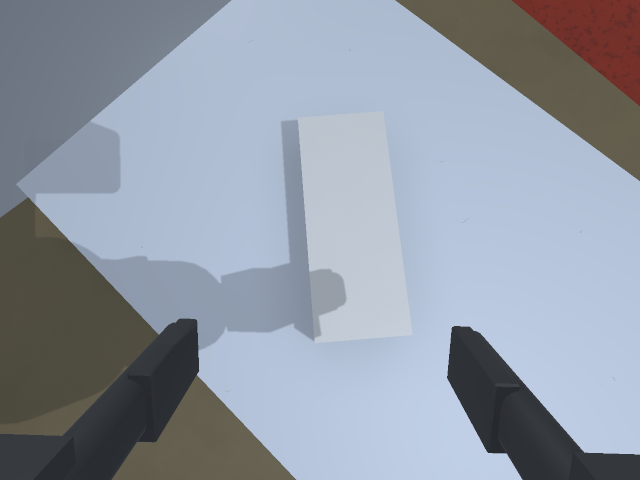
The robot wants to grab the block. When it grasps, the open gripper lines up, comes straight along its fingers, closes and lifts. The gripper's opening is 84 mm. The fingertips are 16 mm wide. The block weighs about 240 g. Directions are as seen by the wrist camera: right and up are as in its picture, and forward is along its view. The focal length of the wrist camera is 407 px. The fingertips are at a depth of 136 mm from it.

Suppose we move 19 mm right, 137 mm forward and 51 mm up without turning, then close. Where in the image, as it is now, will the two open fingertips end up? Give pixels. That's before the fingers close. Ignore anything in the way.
[287, 217] and [412, 220]

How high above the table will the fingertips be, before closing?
10 mm

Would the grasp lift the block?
Yes
